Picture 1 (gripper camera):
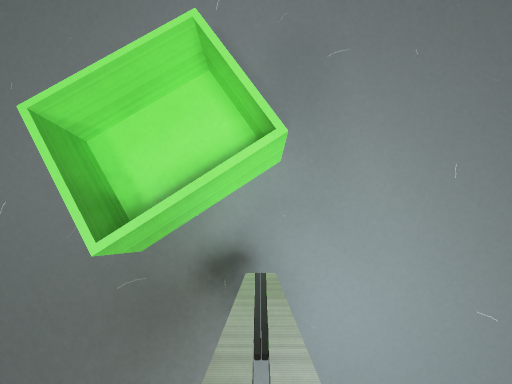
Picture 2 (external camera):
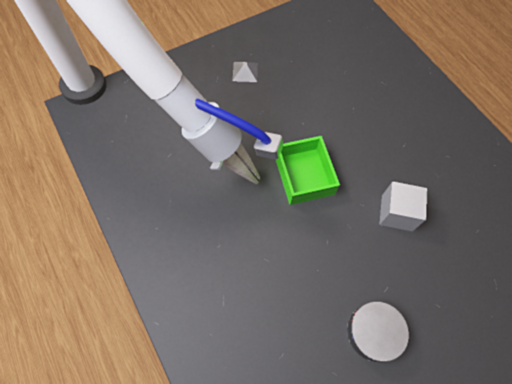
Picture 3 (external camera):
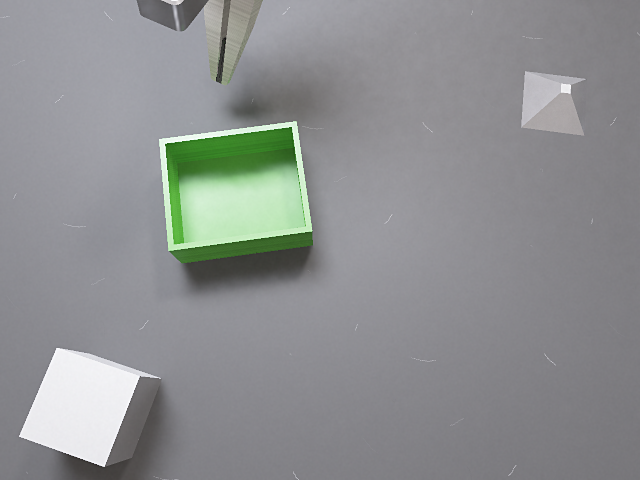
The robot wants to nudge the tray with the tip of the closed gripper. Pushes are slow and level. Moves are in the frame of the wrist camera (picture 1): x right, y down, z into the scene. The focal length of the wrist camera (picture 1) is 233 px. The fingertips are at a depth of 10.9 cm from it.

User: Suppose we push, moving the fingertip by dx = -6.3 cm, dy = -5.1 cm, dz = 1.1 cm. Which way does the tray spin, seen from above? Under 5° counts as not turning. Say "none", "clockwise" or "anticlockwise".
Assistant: clockwise

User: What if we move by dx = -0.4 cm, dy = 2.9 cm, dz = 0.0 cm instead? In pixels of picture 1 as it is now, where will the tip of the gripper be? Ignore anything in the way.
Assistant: (251, 338)

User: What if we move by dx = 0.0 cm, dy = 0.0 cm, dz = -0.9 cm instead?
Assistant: (261, 283)
